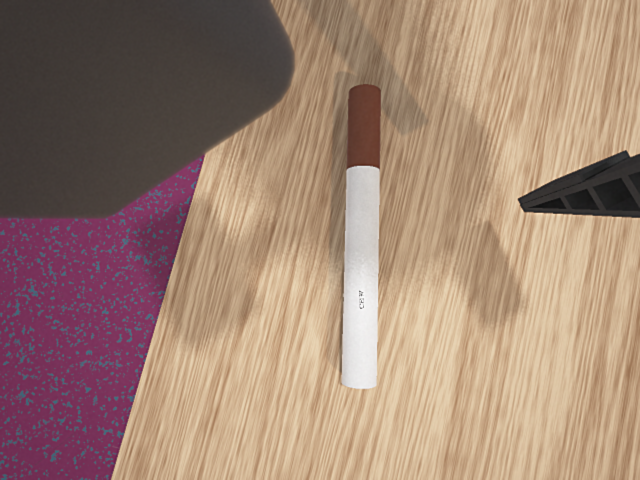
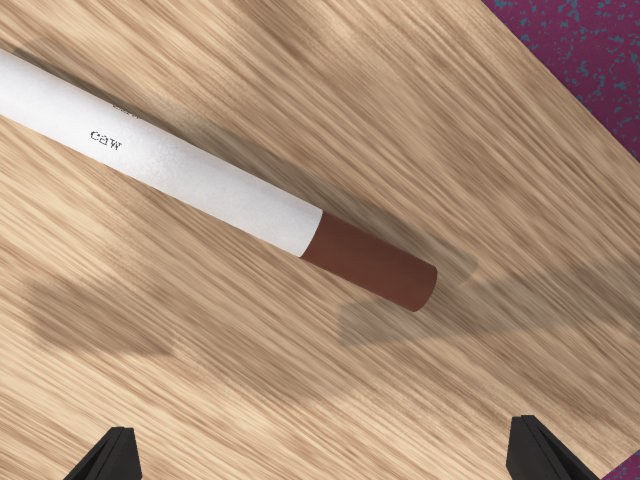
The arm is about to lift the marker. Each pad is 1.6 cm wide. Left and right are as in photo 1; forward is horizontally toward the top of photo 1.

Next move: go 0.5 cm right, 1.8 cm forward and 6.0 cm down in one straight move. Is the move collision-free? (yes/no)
no
